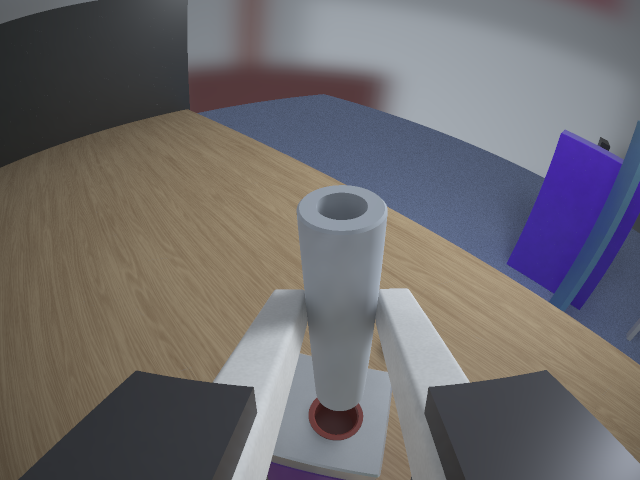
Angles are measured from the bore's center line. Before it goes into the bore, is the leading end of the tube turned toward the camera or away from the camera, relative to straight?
away
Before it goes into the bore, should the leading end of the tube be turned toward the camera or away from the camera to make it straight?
toward
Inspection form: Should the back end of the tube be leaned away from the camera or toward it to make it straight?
The back end should be leaned 3° away from the camera.
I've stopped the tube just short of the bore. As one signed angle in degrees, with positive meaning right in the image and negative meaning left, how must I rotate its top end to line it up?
6°
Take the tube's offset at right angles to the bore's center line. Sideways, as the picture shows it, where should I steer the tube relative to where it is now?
Further right
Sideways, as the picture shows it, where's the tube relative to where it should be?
Too far left
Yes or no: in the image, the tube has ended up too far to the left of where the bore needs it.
Yes
